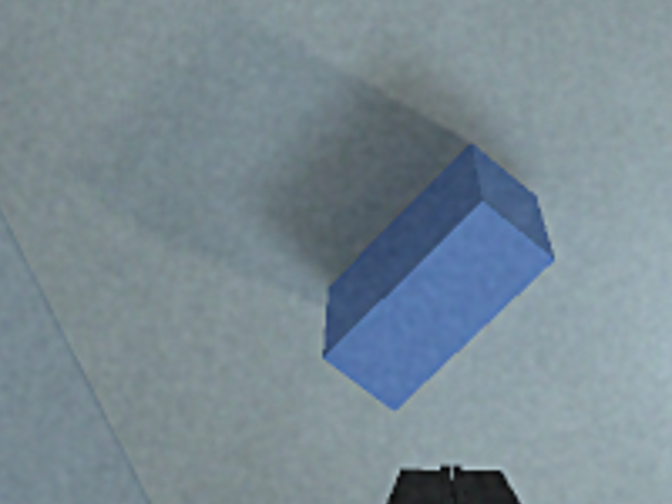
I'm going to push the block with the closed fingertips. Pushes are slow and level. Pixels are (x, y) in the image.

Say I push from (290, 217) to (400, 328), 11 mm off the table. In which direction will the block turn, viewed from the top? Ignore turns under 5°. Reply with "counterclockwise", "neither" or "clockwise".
counterclockwise
